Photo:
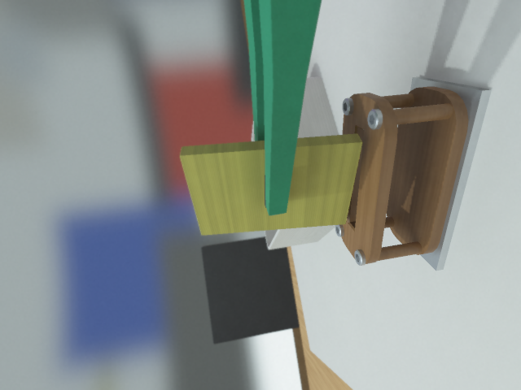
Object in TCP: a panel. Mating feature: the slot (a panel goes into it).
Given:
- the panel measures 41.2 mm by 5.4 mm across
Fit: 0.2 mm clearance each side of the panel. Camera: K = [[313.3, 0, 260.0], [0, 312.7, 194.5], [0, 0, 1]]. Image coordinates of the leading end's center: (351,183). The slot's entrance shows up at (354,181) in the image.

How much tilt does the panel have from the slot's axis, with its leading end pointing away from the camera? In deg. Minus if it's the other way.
-7

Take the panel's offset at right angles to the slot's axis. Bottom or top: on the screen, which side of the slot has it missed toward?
bottom

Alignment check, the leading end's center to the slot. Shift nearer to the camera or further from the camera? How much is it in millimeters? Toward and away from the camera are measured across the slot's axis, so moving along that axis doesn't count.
1.4 mm further

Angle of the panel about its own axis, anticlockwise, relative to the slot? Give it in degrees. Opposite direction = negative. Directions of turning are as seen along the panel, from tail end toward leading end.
-16

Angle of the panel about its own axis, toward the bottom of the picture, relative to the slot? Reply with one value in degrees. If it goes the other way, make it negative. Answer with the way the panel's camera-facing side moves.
+16

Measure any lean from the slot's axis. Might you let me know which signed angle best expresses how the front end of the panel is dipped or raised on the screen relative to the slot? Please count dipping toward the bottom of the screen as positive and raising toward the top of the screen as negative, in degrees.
+3°

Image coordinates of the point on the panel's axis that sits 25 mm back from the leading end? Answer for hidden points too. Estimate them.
(286,188)

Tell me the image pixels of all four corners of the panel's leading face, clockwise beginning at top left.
(358,133), (362,142), (345,224), (342,214)

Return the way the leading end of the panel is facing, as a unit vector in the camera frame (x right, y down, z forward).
[1.00, -0.08, 0.01]

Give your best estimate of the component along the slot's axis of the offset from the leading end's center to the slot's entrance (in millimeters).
2.1

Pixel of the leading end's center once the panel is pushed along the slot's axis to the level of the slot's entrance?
(356,182)

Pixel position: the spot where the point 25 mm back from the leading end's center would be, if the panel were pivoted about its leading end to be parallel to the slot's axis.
(288,192)
